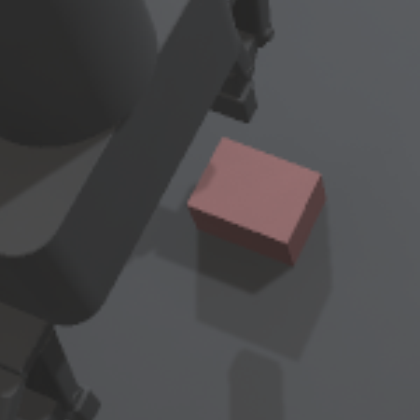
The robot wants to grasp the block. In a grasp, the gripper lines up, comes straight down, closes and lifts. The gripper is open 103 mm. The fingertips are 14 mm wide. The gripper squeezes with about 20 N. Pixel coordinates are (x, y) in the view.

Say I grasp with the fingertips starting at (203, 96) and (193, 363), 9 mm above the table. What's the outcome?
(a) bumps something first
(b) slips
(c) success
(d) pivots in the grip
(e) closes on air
b
